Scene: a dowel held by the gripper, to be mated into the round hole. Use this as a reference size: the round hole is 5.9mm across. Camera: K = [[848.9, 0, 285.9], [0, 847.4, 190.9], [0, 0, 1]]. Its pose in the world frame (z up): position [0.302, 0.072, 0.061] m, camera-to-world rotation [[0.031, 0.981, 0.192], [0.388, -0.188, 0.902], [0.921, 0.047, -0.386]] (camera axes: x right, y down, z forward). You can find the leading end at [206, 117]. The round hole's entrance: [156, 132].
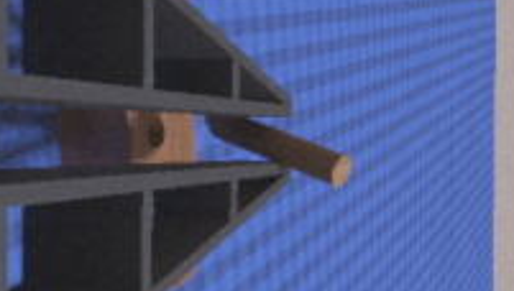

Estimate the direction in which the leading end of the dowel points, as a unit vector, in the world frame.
[-0.26, 0.22, -0.94]
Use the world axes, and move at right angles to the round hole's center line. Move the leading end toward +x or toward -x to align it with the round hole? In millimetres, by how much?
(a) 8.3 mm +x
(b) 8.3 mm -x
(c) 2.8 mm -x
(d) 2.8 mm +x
d
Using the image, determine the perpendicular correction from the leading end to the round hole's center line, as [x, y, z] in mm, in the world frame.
[2.8, 0.6, 0.0]
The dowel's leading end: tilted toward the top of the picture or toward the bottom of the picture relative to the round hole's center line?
up
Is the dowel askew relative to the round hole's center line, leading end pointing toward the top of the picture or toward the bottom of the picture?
up
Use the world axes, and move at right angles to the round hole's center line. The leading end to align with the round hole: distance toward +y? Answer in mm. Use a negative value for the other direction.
0.6
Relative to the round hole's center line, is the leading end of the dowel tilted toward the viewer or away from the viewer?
away
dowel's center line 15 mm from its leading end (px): [274, 144]
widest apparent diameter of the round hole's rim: 33 px
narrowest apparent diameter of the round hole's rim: 17 px
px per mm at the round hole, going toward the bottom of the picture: 5.6
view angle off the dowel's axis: 52°
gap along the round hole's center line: 10.7 mm
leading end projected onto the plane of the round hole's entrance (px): [153, 117]
